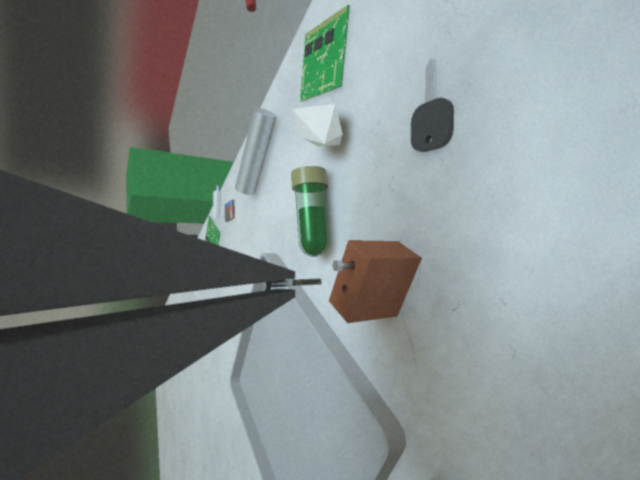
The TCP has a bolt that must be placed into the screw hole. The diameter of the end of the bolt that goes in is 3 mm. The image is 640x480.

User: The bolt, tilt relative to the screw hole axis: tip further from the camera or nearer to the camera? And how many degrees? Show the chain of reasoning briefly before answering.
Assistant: Tip at [320, 281]
20 mm back along its center line: [277, 283]
If it were straight, that would be at [279, 283]
The difference has a component of 2.2 px further from the camera
At about 1.07 px/mm, that's 2.2 / 1.07 = 2.1 mm
Its back end leans asin(2.1 / 20) = 6° that way, so its tip points nearer to the camera
Answer: Nearer, 6 degrees

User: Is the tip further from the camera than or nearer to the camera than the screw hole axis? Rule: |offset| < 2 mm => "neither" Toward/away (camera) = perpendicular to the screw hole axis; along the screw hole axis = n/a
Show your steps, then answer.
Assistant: Tip at [320, 281], screw hole at [344, 288]
Gap along the axis ≈ 16.8 mm
Pushed straight in, it lands at [350, 279]
Its miss has a component of 7.1 px nearer to the camera
Scale that way ≈ 1.28 px/mm
Offset = 7.1 / 1.28 = 5.5 mm
Answer: Nearer

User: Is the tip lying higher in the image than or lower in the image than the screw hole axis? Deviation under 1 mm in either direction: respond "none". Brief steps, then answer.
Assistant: Tip at [320, 281], screw hole at [344, 288]
Gap along the axis ≈ 16.8 mm
Pushed straight in, it lands at [350, 279]
Its miss has a component of 8.4 px toward the top of the picture
Scale that way ≈ 2.14 px/mm
Offset = 8.4 / 2.14 = 3.9 mm
Answer: Higher
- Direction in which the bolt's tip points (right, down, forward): [0.89, 0.01, 0.45]
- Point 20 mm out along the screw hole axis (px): [308, 291]
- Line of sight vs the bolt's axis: 63 degrees
